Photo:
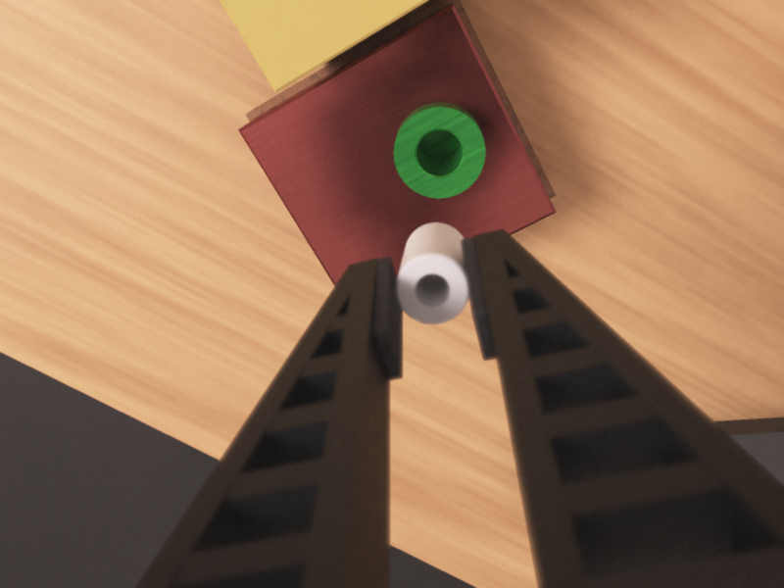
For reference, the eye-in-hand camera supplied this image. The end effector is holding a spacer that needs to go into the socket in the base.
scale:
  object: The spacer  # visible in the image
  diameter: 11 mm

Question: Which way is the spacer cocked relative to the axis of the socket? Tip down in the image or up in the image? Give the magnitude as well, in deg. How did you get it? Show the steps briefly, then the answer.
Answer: Tip at (436, 253)
20 mm back along its center line: (432, 286)
If it were straight, that would be at (436, 295)
The difference has a component of 9.2 px up in the image
At about 6.16 px/mm, that's 9.2 / 6.16 = 1.5 mm
Its back end leans asin(1.5 / 20) = 4° that way, so its tip points down in the image
Final answer: 4° down

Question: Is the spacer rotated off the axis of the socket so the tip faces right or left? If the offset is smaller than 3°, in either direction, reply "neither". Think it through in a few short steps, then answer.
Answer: Tip at (436, 253)
20 mm back along its center line: (432, 286)
If it were straight, that would be at (436, 295)
The difference has a component of 3.4 px left
At about 6.64 px/mm, that's 3.4 / 6.64 = 0.5 mm
Its back end leans asin(0.5 / 20) = 1° that way, so its tip points right
Final answer: neither

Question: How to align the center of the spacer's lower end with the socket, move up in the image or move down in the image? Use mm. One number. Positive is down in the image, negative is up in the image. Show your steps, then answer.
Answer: Tip at (436, 253), socket at (439, 153)
Gap along the axis ≈ 64.6 mm
Pushed straight in, it lands at (436, 171)
Its miss has a component of 18.0 px down in the image
Scale that way ≈ 3.93 px/mm
Offset = 18.0 / 3.93 = 4.6 mm
Final answer: -4.6

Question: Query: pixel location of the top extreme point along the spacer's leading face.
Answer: (436, 222)

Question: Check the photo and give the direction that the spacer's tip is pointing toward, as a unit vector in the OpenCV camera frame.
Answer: [0.08, -0.30, 0.95]
